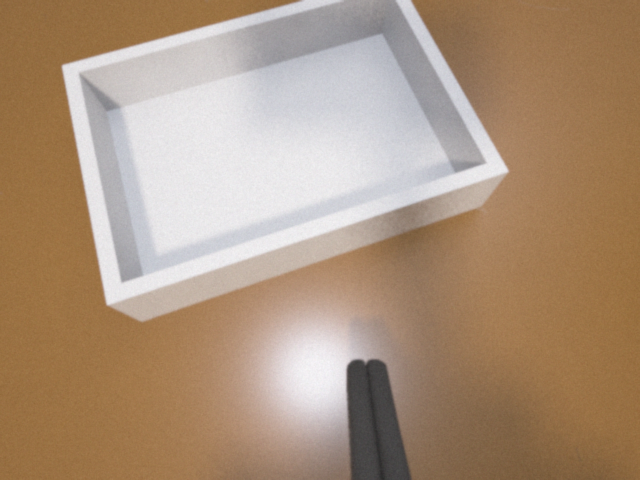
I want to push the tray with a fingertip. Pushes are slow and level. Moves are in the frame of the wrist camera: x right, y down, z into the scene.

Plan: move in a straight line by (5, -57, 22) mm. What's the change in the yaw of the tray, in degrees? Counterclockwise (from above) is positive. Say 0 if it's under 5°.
21
